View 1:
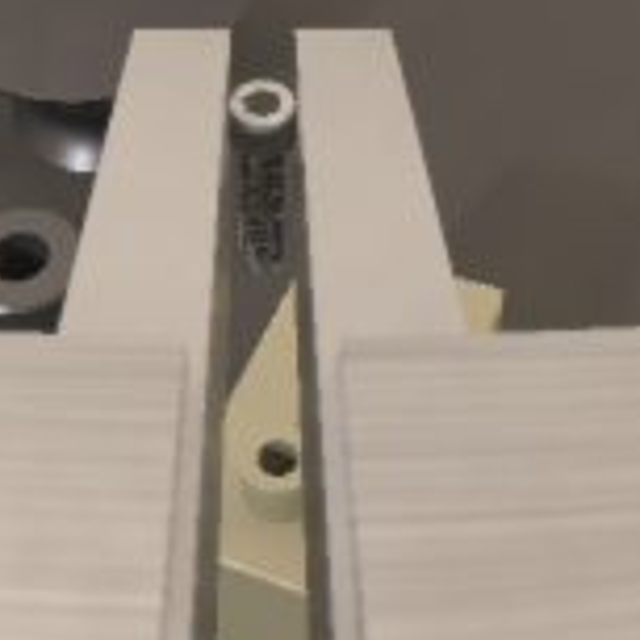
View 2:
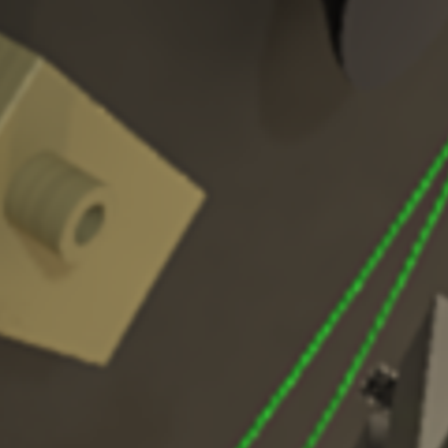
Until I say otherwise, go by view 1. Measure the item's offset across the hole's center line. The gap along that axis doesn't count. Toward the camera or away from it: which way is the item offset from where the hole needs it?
Away

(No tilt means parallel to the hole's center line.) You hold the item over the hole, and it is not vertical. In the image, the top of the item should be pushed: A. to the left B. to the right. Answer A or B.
A
